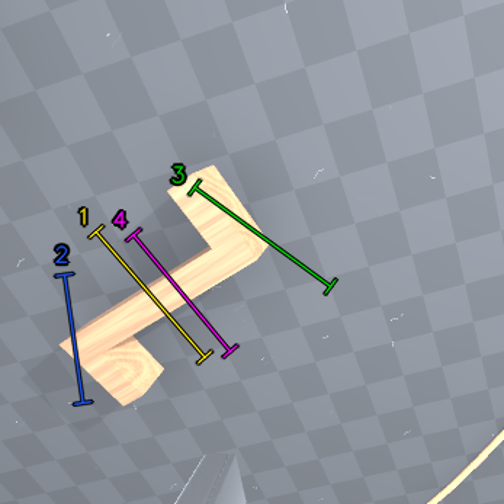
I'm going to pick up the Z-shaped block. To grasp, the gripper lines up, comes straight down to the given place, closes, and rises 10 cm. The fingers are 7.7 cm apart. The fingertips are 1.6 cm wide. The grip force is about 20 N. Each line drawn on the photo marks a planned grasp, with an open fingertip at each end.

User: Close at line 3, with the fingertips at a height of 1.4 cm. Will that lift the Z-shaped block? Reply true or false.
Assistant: false
